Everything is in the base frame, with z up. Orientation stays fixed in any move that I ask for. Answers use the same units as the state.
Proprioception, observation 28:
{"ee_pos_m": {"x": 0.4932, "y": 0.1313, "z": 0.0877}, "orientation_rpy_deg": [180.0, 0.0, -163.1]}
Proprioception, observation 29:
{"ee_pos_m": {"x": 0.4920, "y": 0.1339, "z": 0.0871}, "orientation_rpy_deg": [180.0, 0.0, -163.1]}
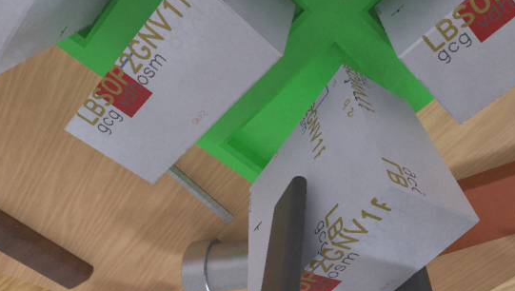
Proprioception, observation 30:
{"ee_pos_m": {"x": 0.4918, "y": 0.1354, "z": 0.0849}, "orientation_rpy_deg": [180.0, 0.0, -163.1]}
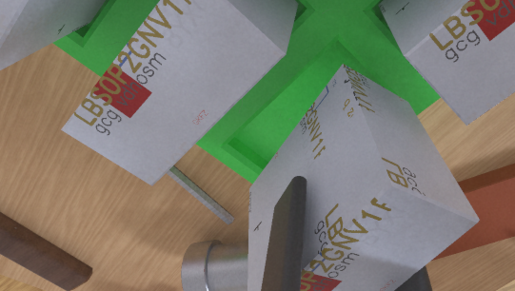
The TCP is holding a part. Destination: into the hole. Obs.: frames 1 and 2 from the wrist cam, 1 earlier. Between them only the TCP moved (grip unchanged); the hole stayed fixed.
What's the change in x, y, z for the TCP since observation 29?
{"x": -0.0002, "y": 0.0015, "z": -0.0022}
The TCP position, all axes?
{"x": 0.4918, "y": 0.1354, "z": 0.0849}
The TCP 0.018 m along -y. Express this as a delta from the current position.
{"x": 0.0000, "y": -0.0180, "z": 0.0000}
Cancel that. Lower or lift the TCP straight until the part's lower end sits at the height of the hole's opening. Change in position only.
{"x": 0.0000, "y": 0.0000, "z": -0.0185}
